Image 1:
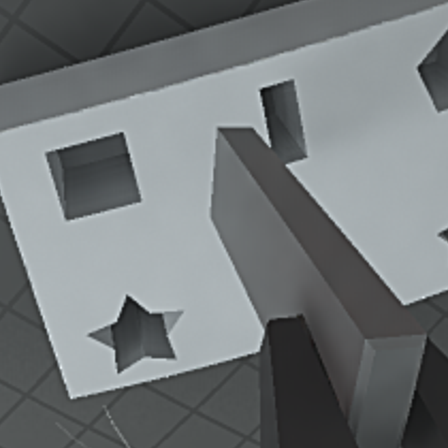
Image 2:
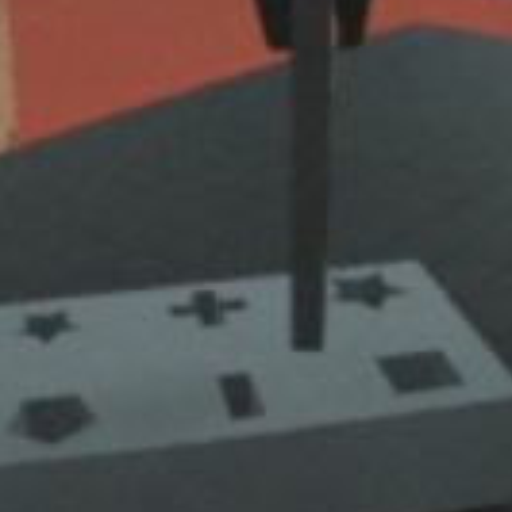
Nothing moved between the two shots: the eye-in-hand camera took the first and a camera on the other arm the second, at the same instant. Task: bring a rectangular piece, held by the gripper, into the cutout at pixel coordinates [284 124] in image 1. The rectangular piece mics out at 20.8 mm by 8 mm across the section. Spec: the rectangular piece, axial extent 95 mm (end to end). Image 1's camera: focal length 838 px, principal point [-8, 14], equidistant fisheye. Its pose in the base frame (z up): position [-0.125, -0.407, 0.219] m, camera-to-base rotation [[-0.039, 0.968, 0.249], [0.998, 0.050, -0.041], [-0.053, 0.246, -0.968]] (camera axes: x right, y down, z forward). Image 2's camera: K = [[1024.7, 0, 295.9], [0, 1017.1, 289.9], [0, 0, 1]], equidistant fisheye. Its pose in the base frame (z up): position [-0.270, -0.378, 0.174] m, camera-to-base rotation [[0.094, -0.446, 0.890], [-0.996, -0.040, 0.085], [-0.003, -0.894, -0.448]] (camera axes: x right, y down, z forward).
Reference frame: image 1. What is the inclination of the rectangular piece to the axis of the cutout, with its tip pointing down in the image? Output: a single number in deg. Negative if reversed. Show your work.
Tip at [230, 171]
50 mm back along its center line: [289, 264]
If it were straight, that would be at [289, 294]
The difference has a component of 29.4 px up in the image
At about 5.11 px/mm, that's 29.4 / 5.11 = 5.8 mm
Its back end leans asin(5.8 / 50) = 7° that way, so its tip points down in the image
Answer: 7
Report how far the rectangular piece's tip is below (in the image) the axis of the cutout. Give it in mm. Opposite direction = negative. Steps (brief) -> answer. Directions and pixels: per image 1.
Tip at [230, 171], cutout at [284, 124]
Gap along the axis ≈ 17.5 mm
Pushed straight in, it lands at [215, 140]
Its miss has a component of 16.0 px down in the image
Scale that way ≈ 3.87 px/mm
Offset = 16.0 / 3.87 = 4.1 mm
Answer: 4.1
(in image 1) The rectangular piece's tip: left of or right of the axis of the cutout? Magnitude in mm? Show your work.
Tip at [230, 171], cutout at [284, 124]
Gap along the axis ≈ 17.5 mm
Pushed straight in, it lands at [215, 140]
Its miss has a component of 67.6 px left
Scale that way ≈ 3.96 px/mm
Offset = 67.6 / 3.96 = 17.1 mm
Answer: 17.1 mm left
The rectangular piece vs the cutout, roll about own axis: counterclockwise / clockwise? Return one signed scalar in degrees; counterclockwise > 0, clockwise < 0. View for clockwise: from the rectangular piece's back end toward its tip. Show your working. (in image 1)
Across its tip, its midline runs from [217, 171] to [243, 171]
Matched to the cutout, that would run from [217, 175] to [242, 167]
So it's rolled about 17° clockwise
Answer: -17
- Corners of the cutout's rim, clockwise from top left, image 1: [259, 88], [293, 78], [307, 157], [274, 168]
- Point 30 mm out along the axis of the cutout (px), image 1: [321, 176]
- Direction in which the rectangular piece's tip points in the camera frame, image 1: [0.07, -0.13, 0.99]
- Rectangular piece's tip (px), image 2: [308, 328]
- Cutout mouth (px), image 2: [240, 394]
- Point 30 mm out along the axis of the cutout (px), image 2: [236, 289]
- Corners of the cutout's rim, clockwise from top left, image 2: [216, 375], [249, 371], [266, 415], [231, 420]
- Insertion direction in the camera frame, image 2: [0.00, 0.89, 0.45]
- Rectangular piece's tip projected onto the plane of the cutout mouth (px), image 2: [308, 388]
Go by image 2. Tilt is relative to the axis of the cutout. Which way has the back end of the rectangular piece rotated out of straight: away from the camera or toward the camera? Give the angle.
Toward the camera, 7°
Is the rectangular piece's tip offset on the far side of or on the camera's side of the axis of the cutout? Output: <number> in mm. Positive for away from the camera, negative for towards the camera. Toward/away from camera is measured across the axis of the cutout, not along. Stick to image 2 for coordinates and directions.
2.7
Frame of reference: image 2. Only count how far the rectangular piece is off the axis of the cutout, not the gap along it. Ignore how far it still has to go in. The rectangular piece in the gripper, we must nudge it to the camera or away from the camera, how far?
To the camera, 2.7 mm.
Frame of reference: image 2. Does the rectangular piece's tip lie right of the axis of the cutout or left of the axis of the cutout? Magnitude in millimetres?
17.3 mm right
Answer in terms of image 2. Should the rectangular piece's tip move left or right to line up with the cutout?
Left
